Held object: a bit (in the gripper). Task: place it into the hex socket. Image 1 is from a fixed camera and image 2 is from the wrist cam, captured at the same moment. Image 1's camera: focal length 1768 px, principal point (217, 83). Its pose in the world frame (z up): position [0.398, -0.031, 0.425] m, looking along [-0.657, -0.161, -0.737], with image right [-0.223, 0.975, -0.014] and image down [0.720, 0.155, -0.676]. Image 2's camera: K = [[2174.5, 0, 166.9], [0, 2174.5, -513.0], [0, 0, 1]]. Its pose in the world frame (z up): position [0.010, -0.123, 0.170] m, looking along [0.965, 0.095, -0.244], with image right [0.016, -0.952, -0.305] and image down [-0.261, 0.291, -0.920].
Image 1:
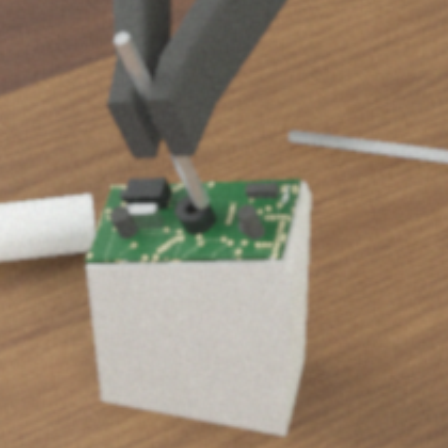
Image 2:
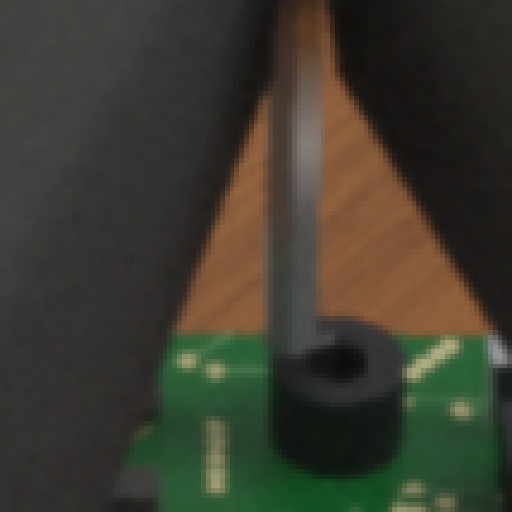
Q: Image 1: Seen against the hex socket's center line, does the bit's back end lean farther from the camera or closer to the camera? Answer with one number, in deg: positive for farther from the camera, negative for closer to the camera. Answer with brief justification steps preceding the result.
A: If it were straight, the bit would be seen about 46° from end-on
It's seen about 46° from end-on
Its back end leans 46 - 46 = 0°
Answer: 0
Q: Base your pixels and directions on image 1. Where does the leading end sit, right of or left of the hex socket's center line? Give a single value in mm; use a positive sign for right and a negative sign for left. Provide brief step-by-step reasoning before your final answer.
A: Leading end at (202, 203), hex socket at (192, 207)
Gap along the axis ≈ 1.3 mm
Pushed straight in, it lands at (204, 206)
Its miss has a component of 10.7 px right
Scale that way ≈ 4.02 px/mm
Offset = 10.7 / 4.02 = 2.7 mm
Answer: +2.7
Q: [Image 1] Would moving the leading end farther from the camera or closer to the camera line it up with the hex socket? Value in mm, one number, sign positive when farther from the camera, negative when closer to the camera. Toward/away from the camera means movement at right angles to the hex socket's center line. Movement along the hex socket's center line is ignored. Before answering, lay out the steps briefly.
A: Image 1: leading end at (202, 203), hex socket at (192, 207)
Image 2: leading end at (289, 340), hex socket at (337, 358)
Let g be the gap along the axis, d the offset away from image 1's camera, and s the offset to the right in image 1
s ≈ 2.7 mm
In image 1 it looks -0.3 mm out along the axis: 0.72 g + 0.69 d = -0.3
In image 2 it looks 0.9 mm out along the axis: 0.8 g - 0.48 d - 0.36 s = 0.9
Solving: g = 1.3 mm, d = -1.8 mm
Answer: +1.8
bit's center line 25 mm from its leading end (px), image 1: (169, 135)
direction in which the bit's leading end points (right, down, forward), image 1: [0.31, 0.69, 0.65]
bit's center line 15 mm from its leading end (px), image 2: (292, 137)
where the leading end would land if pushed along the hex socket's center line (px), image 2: (289, 357)
